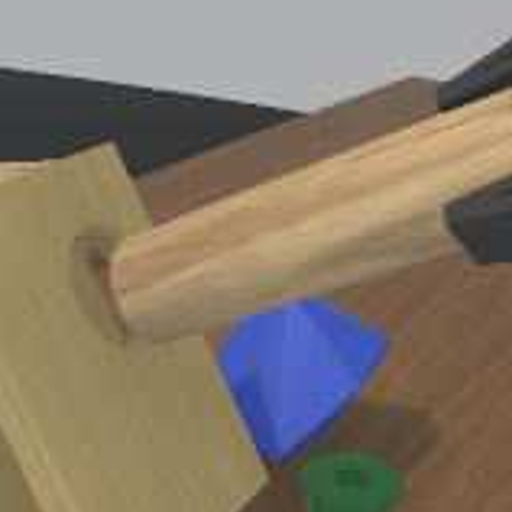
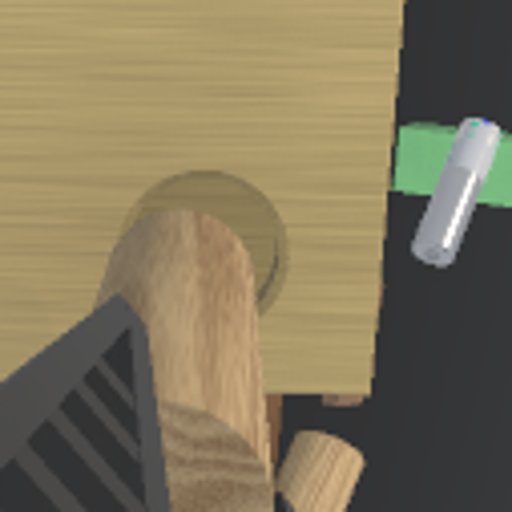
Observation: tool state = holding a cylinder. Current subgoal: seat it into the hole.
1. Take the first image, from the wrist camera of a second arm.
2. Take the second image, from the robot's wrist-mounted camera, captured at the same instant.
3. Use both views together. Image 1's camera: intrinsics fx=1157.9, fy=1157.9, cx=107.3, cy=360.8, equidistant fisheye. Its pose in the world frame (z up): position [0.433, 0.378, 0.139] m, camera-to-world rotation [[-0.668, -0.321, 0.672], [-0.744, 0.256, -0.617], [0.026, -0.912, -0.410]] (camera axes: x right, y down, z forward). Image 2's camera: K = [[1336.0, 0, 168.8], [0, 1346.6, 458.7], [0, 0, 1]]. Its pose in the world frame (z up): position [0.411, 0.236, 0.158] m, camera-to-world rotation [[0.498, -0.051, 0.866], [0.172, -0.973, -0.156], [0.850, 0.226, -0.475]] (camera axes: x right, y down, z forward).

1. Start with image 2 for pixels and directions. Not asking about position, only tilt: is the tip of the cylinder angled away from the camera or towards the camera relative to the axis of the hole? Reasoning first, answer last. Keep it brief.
Tip at (179, 282)
50 mm back along its center line: (166, 395)
If it were straight, that would be at (182, 408)
The difference has a component of 13.7 px towards the camera
At about 8.42 px/mm, that's 13.7 / 8.42 = 1.6 mm
Its tail end leans asin(1.6 / 50) = 2° that way, so its tip points away from the camera
=> away

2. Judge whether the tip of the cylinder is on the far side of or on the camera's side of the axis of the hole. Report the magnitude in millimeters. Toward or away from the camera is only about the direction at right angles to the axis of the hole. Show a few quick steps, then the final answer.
Image 2: tip at (179, 282), hole at (202, 257)
Image 1: tip at (148, 290), hole at (115, 285)
Let g be the gap along the axis, d the offset away from image 2's camera, and s the offset to the right in image 2
s ≈ -3.6 mm
In image 2 it looks 3.3 mm out along the axis: 0.26 g + 0.96 d + 0.03 s = 3.3
In image 1 it looks 5.4 mm out along the axis: 0.81 g + 0.58 d - 0.08 s = 5.4
Solving: g = 4.7 mm, d = 2.3 mm
=> 2.3 mm to the far side
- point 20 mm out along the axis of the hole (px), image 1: (196, 251)
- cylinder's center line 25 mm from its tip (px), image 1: (253, 252)
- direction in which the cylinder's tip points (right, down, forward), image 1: [-0.74, 0.24, 0.63]
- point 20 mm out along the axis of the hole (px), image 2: (205, 296)
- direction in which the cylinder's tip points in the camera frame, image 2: [0.03, -0.37, 0.93]
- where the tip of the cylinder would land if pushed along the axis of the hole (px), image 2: (179, 274)
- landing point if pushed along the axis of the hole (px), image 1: (130, 297)

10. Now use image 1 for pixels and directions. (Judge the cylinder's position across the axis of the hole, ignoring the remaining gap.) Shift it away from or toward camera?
Toward

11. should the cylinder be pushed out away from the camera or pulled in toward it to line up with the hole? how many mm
pulled in toward the camera, 2.8 mm

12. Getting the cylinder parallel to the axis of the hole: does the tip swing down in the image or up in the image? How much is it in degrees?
2° down
